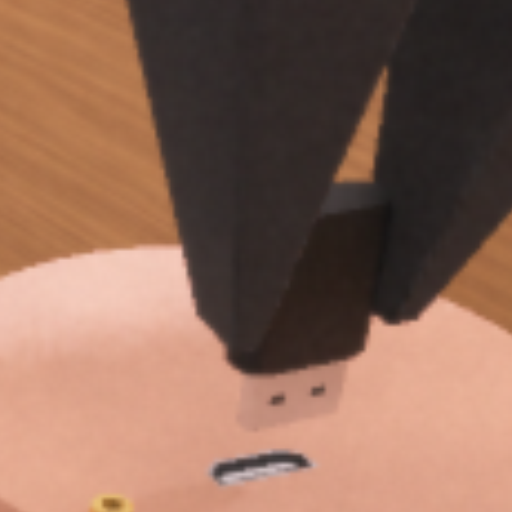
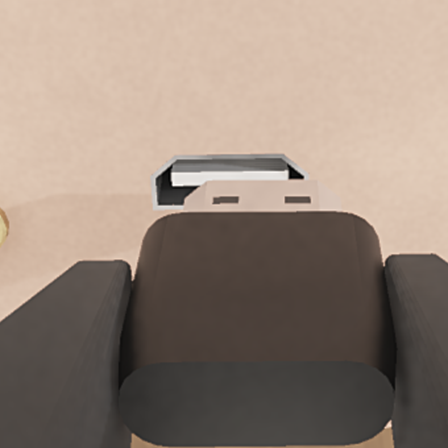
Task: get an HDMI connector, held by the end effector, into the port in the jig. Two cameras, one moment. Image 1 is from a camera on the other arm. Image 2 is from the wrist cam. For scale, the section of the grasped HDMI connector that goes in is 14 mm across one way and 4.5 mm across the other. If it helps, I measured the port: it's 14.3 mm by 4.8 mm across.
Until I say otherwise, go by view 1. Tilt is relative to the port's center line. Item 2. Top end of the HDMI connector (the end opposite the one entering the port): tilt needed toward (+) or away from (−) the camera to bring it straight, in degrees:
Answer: -2°

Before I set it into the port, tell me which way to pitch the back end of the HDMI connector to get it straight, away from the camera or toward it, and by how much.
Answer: Away from the camera by 2°

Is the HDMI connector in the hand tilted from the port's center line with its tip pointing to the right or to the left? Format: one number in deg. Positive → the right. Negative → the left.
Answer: 1

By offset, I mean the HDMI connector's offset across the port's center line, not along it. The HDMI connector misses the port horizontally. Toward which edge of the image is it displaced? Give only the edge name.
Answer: right

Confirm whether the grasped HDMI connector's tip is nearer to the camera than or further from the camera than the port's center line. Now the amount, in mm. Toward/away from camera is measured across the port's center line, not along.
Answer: further, 2.7 mm

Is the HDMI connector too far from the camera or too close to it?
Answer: Too far from the camera, by 2.7 mm.

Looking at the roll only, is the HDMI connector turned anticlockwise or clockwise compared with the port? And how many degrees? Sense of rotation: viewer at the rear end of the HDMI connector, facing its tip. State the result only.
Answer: 0 deg
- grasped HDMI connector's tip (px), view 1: [282, 415]
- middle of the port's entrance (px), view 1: [258, 466]
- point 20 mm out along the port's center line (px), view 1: [286, 329]
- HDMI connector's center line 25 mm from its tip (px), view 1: [316, 238]
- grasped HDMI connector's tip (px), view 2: [262, 201]
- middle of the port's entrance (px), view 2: [230, 181]
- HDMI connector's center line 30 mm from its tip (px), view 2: [256, 404]
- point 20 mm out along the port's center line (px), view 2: [227, 286]
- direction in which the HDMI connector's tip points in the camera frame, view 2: [-0.02, -0.57, 0.82]
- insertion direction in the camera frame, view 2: [-0.05, -0.55, 0.83]
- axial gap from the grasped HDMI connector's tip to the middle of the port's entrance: 6.6 mm
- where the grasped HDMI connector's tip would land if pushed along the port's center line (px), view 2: [261, 171]
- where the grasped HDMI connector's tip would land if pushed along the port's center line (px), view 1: [273, 458]
